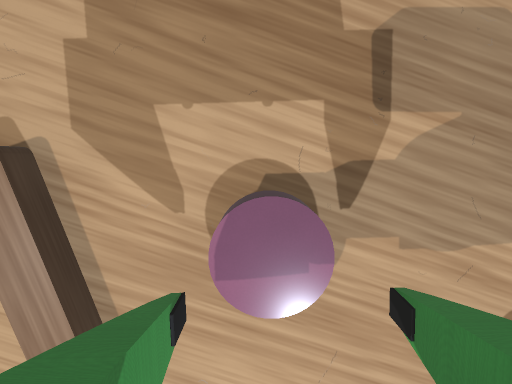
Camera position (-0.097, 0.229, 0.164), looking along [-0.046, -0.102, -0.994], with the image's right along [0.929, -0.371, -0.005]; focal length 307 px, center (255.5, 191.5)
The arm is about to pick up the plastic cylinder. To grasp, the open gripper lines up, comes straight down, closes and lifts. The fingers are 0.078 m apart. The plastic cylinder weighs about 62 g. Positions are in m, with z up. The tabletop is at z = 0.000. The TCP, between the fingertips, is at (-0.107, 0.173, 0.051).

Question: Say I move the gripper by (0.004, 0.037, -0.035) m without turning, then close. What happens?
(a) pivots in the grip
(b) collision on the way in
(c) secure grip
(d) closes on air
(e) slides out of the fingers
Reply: e

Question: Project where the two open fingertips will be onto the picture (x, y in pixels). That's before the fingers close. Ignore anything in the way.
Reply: (180, 200) and (341, 196)

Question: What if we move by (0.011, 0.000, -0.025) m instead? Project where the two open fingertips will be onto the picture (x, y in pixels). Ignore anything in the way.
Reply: (220, 271) and (388, 267)

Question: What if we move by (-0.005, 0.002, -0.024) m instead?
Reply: (186, 281) and (355, 277)
